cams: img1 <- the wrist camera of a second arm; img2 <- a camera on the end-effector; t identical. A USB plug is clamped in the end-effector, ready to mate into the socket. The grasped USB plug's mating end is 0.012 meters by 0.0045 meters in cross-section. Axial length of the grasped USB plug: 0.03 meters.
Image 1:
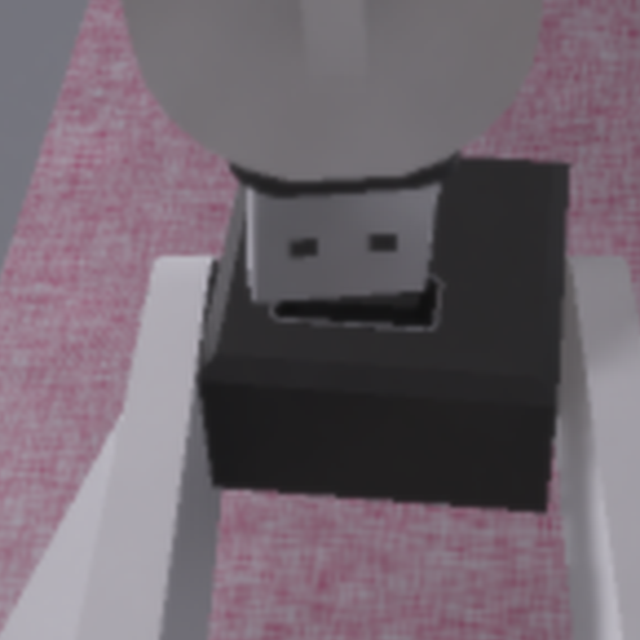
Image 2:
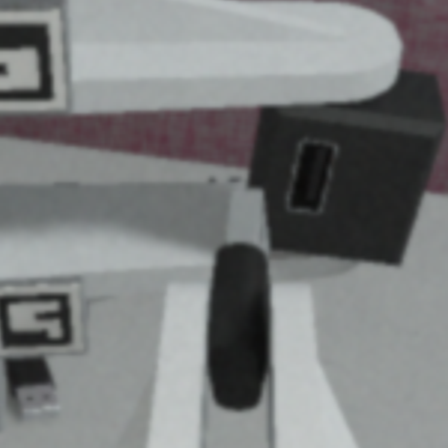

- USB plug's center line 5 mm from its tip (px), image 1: [338, 226]
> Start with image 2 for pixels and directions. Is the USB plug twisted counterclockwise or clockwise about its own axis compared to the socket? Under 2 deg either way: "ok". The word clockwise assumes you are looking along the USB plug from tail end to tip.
counterclockwise
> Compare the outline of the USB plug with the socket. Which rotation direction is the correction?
Clockwise
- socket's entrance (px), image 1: [356, 298]
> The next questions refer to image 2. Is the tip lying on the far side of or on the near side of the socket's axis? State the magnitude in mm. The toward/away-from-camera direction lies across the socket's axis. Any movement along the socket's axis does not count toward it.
near side, 1.7 mm
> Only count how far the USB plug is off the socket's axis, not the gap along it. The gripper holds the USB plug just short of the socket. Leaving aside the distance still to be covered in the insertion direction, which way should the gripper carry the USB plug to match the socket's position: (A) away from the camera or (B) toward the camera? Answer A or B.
A
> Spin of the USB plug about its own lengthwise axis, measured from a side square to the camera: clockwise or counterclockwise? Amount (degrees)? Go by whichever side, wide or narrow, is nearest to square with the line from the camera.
counterclockwise, 10 deg
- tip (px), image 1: [335, 273]
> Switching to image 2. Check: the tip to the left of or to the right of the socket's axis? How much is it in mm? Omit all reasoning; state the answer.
left, 9.1 mm
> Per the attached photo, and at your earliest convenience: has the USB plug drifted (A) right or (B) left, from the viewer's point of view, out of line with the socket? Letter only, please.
B
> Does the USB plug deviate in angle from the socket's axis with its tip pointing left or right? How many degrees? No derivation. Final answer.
right, 3 deg
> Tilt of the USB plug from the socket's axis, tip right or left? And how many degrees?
right, 3 deg
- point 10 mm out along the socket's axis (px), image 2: [312, 216]
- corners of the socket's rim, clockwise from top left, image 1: [282, 269], [439, 279], [433, 328], [272, 317]
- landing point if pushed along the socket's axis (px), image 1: [342, 390]
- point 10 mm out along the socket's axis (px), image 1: [352, 209]
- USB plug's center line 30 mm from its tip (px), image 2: [233, 378]
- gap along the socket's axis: 13.1 mm
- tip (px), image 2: [250, 221]
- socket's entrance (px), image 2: [310, 177]
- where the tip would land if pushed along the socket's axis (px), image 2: [251, 169]
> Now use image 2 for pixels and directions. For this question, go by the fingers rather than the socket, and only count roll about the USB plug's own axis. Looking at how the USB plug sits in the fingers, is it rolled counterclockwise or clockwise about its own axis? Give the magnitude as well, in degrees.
counterclockwise, 6 deg
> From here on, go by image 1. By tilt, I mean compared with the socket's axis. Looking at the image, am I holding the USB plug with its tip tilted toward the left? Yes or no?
Yes
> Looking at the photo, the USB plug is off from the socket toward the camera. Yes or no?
Yes
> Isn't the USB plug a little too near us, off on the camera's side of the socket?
Yes
